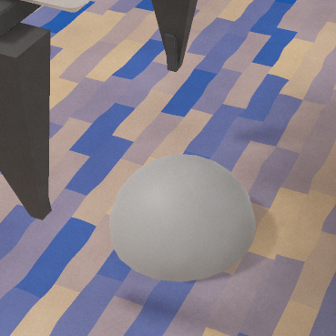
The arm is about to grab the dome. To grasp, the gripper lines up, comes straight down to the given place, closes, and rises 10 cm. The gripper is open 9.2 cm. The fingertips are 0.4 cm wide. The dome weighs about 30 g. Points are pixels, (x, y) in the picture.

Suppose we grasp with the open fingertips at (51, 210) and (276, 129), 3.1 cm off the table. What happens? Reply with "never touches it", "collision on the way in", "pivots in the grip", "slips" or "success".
never touches it
